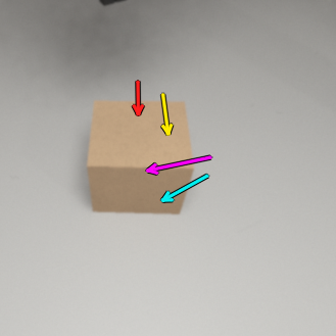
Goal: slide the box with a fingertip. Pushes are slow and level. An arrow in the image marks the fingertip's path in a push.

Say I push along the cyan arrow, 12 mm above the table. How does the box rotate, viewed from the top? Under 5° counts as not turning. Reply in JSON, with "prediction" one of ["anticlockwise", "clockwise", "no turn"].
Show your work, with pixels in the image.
The push goes from [207, 175] to [163, 200].
In the image, it goes mostly left.
The center of mass is at [137, 158]. Projected to the push's height, it's at [136, 172].
The push's line passes below the center of mass.
Pushing left, below the center of mass, turns it clockwise.
Answer: {"prediction": "clockwise"}
